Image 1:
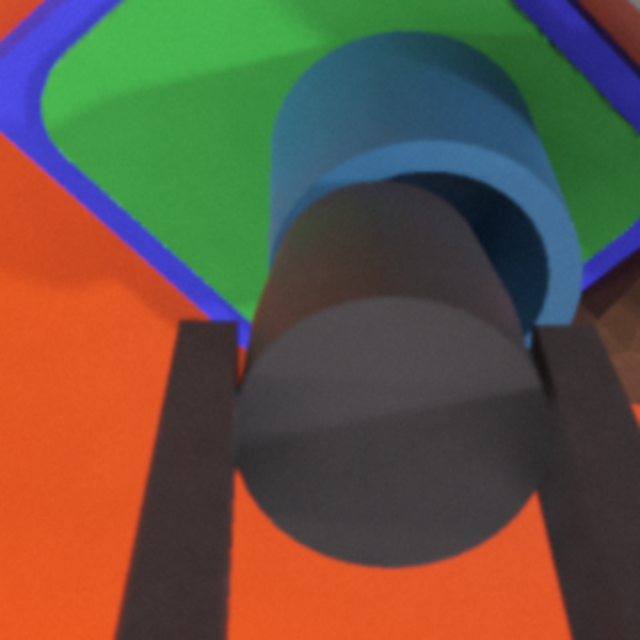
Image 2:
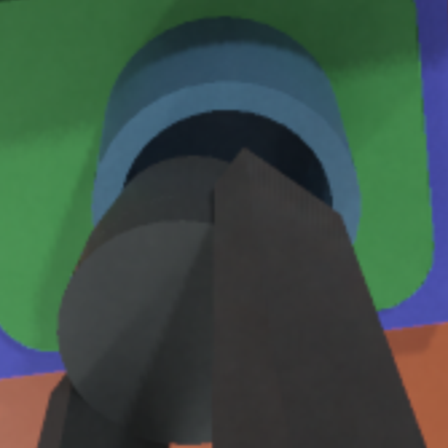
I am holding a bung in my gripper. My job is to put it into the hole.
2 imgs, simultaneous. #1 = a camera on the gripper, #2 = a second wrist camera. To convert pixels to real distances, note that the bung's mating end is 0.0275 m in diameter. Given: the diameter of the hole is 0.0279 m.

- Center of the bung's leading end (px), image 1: [378, 275]
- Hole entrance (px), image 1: [425, 281]
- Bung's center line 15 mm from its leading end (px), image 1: [384, 354]
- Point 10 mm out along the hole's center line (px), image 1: [434, 335]
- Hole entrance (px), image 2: [226, 211]
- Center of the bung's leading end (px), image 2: [195, 238]
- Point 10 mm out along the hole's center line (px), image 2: [227, 242]
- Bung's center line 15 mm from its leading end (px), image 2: [189, 288]
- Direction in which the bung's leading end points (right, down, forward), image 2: [0.05, -0.46, 0.89]
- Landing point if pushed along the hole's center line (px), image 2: [195, 236]
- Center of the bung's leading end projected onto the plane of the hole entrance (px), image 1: [378, 271]

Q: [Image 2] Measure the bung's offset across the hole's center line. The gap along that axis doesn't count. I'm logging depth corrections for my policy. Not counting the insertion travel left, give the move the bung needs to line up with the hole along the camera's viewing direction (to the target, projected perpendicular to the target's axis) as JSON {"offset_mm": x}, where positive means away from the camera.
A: {"offset_mm": -3.4}

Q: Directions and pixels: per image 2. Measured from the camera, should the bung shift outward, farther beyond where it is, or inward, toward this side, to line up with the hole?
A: Inward

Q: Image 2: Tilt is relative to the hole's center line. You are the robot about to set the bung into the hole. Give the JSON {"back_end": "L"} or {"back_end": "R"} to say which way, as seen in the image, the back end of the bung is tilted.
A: {"back_end": "L"}

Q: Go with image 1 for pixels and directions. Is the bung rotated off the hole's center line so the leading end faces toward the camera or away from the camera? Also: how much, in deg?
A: 3 degrees away

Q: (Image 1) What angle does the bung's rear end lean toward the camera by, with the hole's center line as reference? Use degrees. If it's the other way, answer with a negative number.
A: 3

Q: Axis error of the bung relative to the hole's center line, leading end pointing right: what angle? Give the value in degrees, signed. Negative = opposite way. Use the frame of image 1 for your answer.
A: 1
